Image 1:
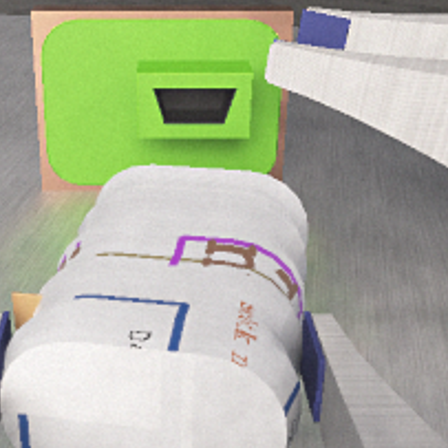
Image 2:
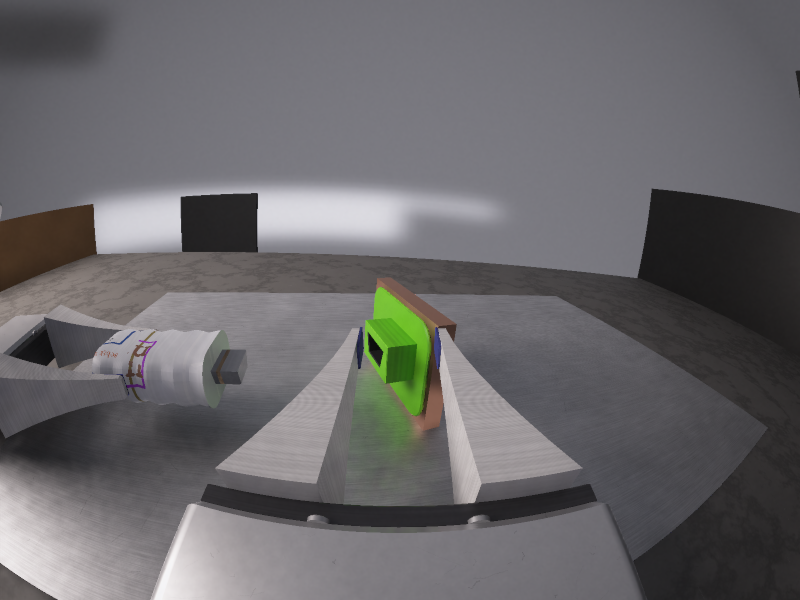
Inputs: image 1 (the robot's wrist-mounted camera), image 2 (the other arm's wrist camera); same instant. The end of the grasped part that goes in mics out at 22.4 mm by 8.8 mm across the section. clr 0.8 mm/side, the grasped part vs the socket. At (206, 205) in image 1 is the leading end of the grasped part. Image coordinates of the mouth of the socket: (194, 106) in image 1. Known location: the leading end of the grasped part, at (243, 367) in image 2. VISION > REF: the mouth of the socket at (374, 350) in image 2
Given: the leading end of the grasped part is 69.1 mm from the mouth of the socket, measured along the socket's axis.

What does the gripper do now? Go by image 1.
Tilt the grasped part's tail end 10° right, pivoting on its tip. Shift the grasped part 3.0 mm to the near side. Then push it straight in.
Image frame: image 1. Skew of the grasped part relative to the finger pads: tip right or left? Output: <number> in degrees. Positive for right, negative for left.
+10
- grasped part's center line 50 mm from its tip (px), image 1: (172, 315)
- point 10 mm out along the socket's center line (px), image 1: (196, 116)
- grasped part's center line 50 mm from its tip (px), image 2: (157, 365)
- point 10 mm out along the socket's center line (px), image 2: (356, 352)
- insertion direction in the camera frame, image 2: [0.92, -0.05, 0.39]
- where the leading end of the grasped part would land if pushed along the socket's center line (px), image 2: (374, 355)
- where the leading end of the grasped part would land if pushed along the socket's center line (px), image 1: (194, 115)
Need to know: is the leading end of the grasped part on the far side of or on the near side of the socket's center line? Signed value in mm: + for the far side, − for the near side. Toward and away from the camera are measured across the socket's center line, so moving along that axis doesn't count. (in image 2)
+1.5
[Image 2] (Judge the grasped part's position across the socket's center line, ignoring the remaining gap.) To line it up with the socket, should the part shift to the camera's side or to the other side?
the camera's side
